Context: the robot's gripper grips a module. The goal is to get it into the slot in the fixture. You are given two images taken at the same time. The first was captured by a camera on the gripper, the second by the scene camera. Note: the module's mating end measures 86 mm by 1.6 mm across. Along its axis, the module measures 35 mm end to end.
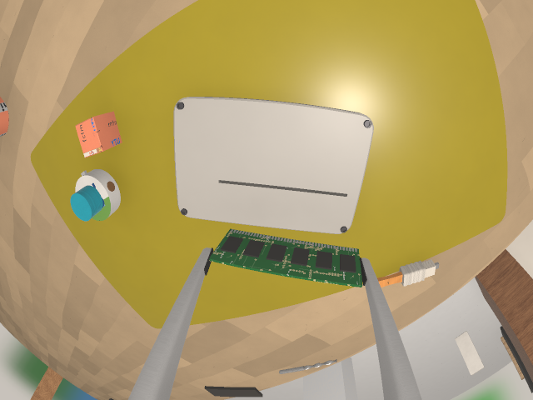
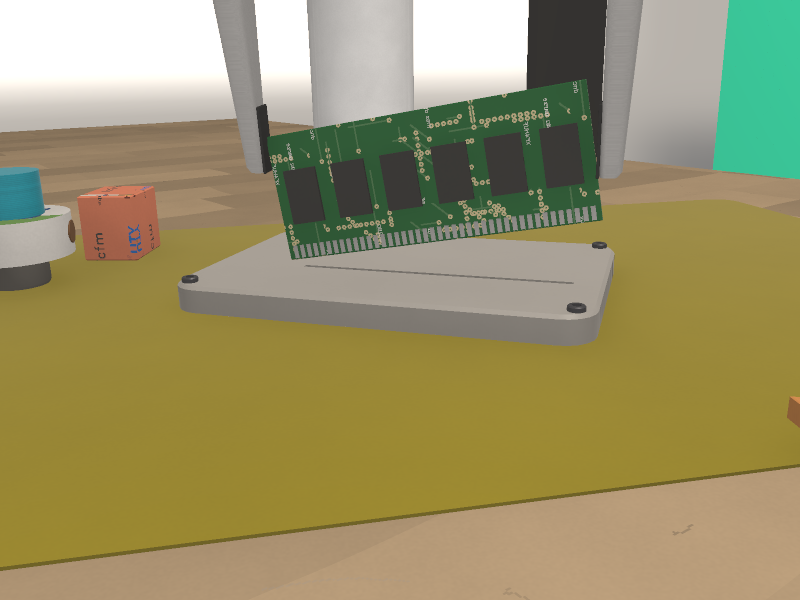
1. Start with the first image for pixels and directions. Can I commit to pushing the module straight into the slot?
Not yet. Swing the module's rear end 9° right, pivoting on its leading end. Turn it 3° clockwise, as seen from its rear end. Shift the module 6.4 mm left and 29.1 mm to the near side. Then guide it straight in.

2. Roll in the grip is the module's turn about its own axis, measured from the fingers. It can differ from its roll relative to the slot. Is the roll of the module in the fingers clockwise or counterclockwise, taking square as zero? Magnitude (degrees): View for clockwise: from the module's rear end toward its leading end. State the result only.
0°

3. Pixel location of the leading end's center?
(292, 240)

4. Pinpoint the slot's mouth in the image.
(283, 188)

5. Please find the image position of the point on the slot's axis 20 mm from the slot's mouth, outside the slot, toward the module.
(282, 201)

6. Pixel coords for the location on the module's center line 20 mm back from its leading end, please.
(287, 258)

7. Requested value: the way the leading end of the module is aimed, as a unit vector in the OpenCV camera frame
[0.22, -0.40, 0.89]

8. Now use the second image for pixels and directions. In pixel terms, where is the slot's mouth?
(432, 274)

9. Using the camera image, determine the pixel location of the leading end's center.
(438, 241)

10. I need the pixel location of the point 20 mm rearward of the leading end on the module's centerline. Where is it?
(425, 166)

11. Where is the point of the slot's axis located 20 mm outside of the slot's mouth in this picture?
(431, 210)

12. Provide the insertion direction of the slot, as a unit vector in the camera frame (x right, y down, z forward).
[0.02, 0.96, 0.29]

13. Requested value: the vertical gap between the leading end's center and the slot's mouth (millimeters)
17.1

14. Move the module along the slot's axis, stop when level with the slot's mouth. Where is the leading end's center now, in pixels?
(438, 302)

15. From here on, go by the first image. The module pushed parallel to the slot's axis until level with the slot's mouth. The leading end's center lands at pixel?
(292, 226)

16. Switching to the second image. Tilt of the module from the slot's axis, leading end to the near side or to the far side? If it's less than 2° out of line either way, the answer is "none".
Near side

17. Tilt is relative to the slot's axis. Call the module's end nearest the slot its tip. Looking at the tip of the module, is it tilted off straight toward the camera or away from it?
Toward
